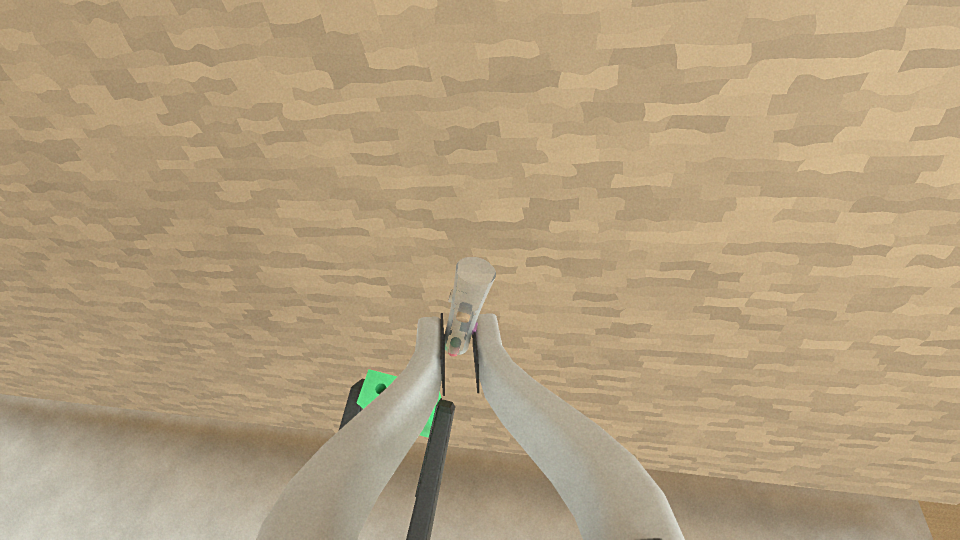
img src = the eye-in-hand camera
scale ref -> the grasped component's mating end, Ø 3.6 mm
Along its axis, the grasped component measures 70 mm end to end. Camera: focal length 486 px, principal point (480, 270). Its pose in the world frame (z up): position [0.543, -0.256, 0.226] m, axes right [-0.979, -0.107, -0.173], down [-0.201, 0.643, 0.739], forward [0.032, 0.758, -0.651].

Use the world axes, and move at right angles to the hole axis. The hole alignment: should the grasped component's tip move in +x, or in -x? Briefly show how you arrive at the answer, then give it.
Move right ≈ -26.5 mm, along [-0.98, -0.08, -0.18]
Move down in the image ≈ 9.9 mm, along [-0.19, 0.26, 0.95]
x: -26.5 × -0.98 + 9.9 × -0.19 = 24.1 mm
Answer: +x

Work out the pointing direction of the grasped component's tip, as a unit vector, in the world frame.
[0.07, 0.96, -0.27]

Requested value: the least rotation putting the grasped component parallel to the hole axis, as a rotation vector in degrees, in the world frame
[0, 2, 5]

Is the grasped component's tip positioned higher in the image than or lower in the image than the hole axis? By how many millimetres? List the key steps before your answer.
Tip at (453, 351), hole at (380, 388)
Gap along the axis ≈ 14.6 mm
Pushed straight in, it lands at (454, 362)
Its miss has a component of 26.7 px up in the image
Scale that way ≈ 2.7 px/mm
Offset = 26.7 / 2.7 = 9.9 mm
Answer: 9.9 mm higher

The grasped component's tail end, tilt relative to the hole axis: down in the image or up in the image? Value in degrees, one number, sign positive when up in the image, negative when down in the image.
-1

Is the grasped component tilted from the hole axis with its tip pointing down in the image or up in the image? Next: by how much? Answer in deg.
1 degree up

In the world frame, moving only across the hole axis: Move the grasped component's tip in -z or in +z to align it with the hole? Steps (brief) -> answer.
Move right ≈ -26.5 mm, along [-0.98, -0.08, -0.18]
Move down in the image ≈ 9.9 mm, along [-0.19, 0.26, 0.95]
z: -26.5 × -0.18 + 9.9 × 0.95 = 14.2 mm
Answer: +z

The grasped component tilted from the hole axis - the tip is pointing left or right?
left

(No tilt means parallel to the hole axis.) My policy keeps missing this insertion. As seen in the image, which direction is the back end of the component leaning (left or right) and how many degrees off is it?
Right, 6 degrees

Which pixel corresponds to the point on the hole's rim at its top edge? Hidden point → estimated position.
(381, 383)

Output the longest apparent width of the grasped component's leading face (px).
10

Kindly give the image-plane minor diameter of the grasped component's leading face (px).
10

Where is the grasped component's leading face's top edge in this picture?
(453, 346)

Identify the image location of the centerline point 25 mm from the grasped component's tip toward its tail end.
(459, 330)

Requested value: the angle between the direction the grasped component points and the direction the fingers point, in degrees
48

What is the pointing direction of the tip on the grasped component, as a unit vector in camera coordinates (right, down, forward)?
[-0.12, 0.40, 0.91]

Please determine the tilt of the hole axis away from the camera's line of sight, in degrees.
15

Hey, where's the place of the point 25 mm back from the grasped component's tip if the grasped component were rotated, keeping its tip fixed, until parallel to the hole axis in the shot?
(451, 328)

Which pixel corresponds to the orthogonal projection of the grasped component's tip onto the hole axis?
(373, 379)

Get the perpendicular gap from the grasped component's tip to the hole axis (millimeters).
28.3
